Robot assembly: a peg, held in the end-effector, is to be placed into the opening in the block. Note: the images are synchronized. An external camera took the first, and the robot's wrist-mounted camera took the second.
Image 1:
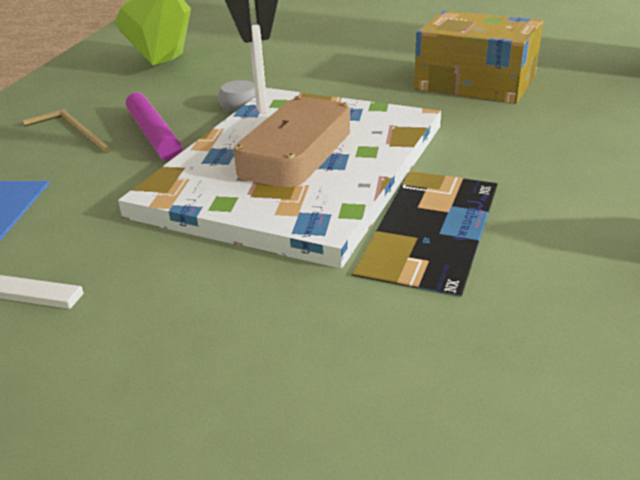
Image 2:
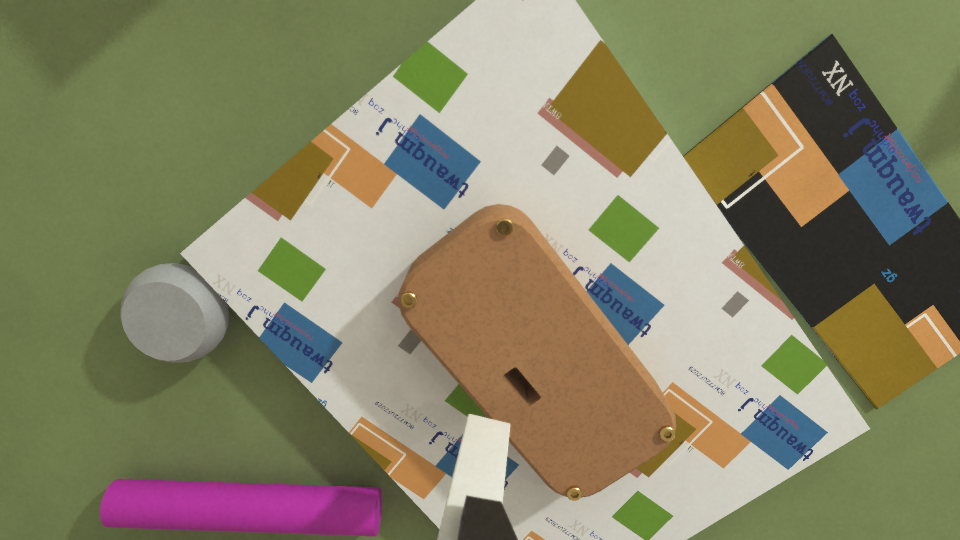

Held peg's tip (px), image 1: [262, 110]
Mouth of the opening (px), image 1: [281, 124]
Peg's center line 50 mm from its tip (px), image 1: [253, 25]
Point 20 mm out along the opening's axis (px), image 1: [279, 92]
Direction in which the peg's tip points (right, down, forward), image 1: [0.05, 0.88, 0.47]
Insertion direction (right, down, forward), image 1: [0.04, 0.83, 0.55]
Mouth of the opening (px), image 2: [521, 387]
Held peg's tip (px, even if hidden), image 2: [487, 424]
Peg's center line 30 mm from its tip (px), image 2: [476, 489]
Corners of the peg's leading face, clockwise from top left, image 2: [469, 414], [508, 424], [505, 434], [467, 425]
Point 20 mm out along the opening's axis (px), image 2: [526, 423]
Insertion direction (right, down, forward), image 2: [0.02, -0.27, 0.96]
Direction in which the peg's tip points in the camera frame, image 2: [0.10, -0.25, 0.96]
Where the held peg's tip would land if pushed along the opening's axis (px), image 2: [487, 412]
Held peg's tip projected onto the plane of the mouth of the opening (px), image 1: [263, 121]
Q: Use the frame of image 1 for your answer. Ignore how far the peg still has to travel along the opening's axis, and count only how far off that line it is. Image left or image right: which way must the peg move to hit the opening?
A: Image right
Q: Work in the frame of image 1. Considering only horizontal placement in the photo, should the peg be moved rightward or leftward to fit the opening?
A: It should be moved rightward.
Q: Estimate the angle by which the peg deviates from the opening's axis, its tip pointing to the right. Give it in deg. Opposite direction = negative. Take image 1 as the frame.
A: 1
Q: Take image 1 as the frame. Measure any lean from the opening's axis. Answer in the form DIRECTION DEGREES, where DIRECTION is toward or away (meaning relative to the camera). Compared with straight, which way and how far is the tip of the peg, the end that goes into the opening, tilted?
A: toward 5
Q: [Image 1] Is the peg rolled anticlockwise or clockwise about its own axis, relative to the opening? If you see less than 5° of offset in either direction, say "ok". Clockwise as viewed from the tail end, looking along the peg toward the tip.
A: Anticlockwise
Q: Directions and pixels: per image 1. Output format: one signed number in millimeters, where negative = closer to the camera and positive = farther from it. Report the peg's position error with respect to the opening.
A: 5.8
